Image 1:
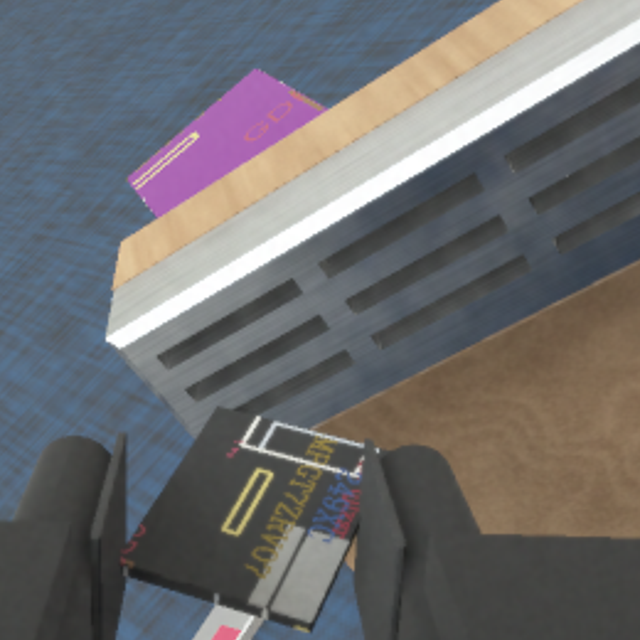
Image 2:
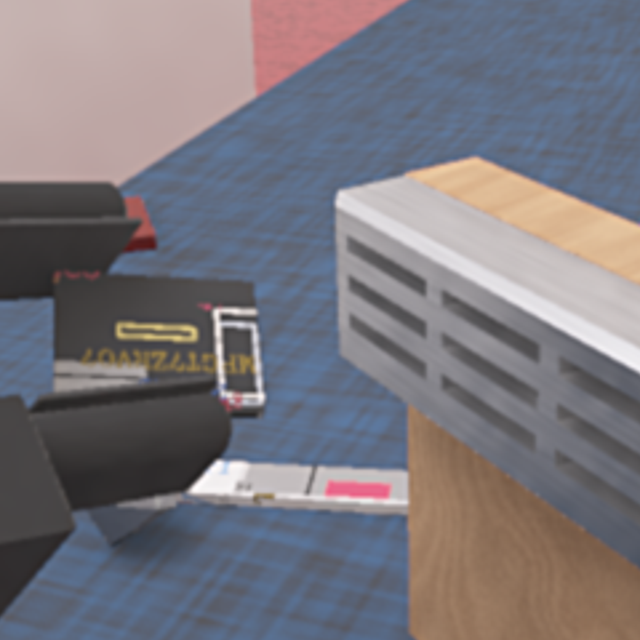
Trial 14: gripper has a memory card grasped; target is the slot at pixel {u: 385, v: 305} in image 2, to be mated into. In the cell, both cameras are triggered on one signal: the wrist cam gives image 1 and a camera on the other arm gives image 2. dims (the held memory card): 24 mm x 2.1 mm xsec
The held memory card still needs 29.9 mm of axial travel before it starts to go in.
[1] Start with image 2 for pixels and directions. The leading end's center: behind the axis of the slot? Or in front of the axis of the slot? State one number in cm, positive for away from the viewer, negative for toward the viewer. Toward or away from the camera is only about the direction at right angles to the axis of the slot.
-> -1.11
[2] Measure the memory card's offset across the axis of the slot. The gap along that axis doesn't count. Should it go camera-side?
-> No.
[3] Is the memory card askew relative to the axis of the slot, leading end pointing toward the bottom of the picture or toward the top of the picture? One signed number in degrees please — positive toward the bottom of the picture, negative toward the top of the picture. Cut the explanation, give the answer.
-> 17
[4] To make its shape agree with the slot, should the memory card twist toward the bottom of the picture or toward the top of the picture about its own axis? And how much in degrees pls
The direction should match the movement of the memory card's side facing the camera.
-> 36° up
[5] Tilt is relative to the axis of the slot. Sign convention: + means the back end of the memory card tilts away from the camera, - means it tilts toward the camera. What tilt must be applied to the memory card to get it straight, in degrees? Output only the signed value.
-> -10
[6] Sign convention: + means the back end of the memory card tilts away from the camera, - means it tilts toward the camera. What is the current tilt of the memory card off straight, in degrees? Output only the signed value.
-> +10
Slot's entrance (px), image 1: (255, 360)
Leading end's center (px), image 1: (302, 433)
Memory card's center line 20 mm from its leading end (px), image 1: (248, 530)
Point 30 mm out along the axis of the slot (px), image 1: (252, 485)
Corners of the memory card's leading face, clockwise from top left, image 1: (218, 405), (391, 450), (389, 462), (217, 417)
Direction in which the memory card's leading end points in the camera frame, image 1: [0.38, -0.63, 0.67]
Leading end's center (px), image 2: (258, 348)
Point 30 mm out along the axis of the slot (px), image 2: (229, 347)
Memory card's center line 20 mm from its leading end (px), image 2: (131, 342)
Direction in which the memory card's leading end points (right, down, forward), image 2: [0.98, 0.04, 0.21]
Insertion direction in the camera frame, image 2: [0.89, -0.24, 0.38]
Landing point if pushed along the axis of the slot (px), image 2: (418, 305)
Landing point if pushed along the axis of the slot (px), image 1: (299, 309)
